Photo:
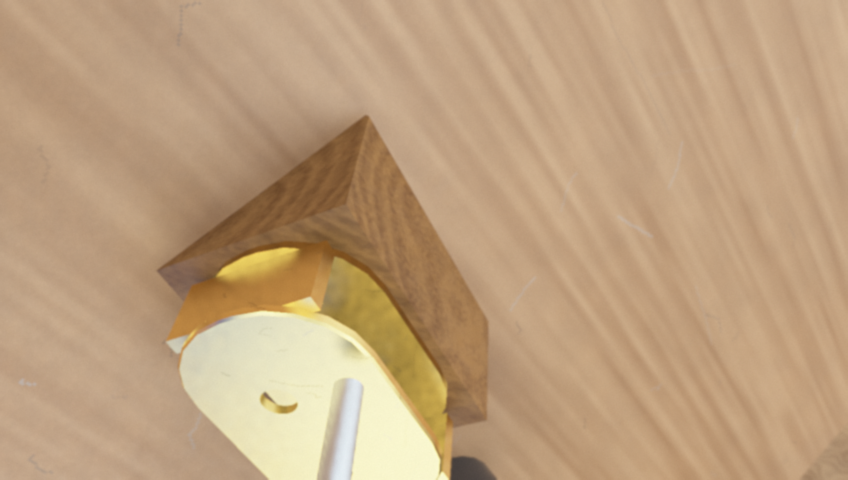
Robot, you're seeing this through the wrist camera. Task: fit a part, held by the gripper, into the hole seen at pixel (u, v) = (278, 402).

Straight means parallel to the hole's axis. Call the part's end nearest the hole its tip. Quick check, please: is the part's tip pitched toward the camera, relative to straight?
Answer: Yes

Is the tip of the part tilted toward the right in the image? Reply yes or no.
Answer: no

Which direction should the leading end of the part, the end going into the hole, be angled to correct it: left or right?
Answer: right

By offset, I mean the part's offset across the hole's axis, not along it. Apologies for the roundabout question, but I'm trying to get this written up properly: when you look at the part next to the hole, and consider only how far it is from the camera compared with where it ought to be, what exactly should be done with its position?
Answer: Move it farther from the camera

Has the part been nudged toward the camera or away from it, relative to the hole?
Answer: Toward it

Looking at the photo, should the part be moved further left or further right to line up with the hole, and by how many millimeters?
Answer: Further left, 10 mm

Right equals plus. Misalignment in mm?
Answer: 10 mm
